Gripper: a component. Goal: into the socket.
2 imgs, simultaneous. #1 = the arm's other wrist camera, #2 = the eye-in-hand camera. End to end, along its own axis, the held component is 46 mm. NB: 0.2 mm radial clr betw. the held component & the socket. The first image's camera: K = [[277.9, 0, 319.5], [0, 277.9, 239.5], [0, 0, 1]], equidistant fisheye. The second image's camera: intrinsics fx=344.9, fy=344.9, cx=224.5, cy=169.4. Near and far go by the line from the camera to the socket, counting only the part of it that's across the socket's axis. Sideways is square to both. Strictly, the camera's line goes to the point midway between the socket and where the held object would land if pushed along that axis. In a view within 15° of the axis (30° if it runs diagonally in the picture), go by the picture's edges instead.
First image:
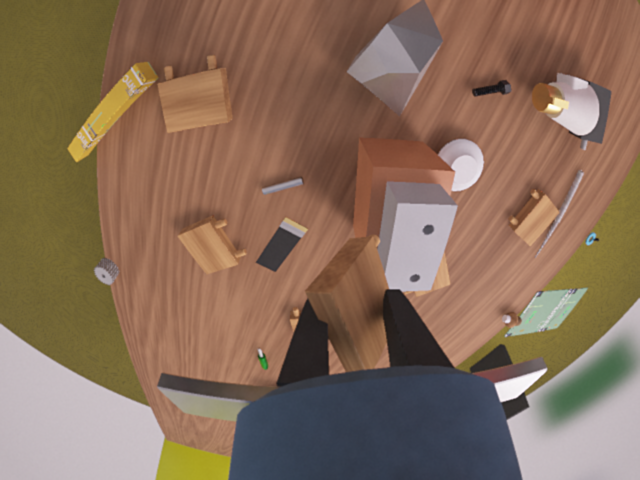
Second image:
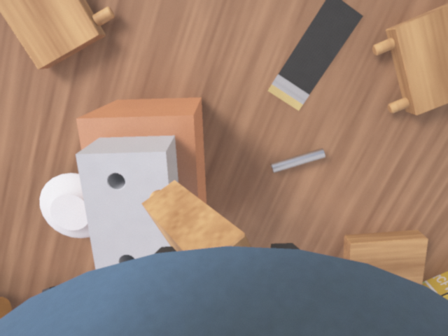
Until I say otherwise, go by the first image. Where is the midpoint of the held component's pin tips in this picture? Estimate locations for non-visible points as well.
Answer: [383, 268]
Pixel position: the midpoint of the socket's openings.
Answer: [421, 255]
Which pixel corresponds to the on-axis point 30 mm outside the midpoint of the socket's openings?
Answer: [439, 299]
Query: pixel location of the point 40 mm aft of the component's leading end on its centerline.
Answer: [346, 329]
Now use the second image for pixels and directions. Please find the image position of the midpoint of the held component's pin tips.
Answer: [180, 233]
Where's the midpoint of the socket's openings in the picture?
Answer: [122, 223]
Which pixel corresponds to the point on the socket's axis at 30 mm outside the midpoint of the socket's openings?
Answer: [92, 275]
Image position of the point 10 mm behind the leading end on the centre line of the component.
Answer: [193, 246]
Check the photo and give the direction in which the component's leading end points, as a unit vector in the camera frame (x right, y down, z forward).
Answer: [-0.51, -0.27, 0.82]
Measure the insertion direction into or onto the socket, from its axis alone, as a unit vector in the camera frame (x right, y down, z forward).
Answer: [-0.01, -0.32, 0.95]
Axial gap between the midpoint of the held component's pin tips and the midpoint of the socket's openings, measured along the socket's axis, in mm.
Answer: 8.7 mm
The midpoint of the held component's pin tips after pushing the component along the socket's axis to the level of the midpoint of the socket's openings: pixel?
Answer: [182, 221]
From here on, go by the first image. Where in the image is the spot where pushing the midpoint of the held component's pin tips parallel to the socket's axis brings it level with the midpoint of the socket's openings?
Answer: [380, 256]
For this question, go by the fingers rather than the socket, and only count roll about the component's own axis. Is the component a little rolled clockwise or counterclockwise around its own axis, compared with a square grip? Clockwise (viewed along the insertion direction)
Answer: Counterclockwise
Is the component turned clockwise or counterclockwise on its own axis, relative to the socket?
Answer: Counterclockwise
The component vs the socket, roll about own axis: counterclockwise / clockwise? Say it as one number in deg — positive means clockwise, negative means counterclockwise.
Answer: -25
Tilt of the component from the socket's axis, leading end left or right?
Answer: Right
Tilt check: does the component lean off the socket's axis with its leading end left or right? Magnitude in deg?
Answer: Right, 27°
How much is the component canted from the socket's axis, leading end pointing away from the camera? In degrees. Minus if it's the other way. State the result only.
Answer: +14
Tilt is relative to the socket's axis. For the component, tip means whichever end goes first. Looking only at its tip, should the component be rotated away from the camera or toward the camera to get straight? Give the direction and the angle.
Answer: Toward the camera, 14°
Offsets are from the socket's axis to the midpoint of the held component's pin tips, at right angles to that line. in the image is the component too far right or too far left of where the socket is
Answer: too far left
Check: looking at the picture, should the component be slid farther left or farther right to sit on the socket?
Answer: Farther right
